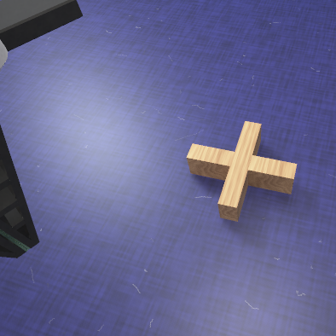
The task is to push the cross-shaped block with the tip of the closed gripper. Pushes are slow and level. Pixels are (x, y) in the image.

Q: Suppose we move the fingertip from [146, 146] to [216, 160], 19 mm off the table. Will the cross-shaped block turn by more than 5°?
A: No

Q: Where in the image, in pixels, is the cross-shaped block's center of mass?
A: [241, 168]

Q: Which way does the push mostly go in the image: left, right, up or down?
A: right
